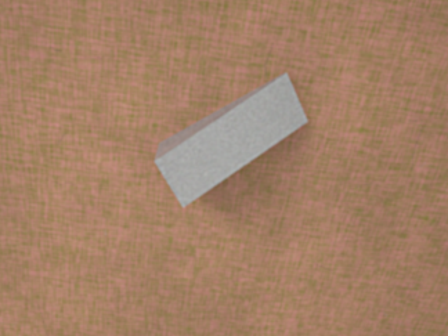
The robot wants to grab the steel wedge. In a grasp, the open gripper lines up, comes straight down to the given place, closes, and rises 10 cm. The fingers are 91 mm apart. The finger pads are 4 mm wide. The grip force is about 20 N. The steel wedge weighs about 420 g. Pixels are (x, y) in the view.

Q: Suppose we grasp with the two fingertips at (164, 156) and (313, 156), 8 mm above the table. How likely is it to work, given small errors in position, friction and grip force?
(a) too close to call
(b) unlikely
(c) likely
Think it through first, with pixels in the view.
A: Way in: a finger hits the steel wedge at (160, 169).
Answer: b
